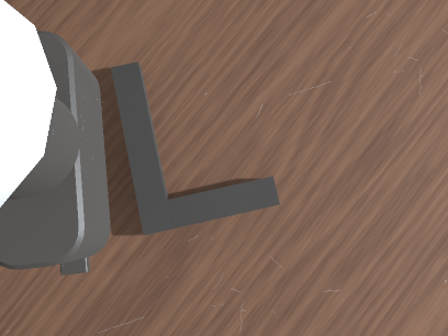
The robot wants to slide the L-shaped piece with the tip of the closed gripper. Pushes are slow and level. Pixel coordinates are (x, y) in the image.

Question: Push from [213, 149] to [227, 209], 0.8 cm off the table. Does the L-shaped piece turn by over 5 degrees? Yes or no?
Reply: Yes

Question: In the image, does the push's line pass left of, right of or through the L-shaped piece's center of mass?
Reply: Right of it

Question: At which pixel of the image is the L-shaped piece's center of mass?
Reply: [172, 168]

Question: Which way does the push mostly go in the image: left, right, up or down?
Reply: down
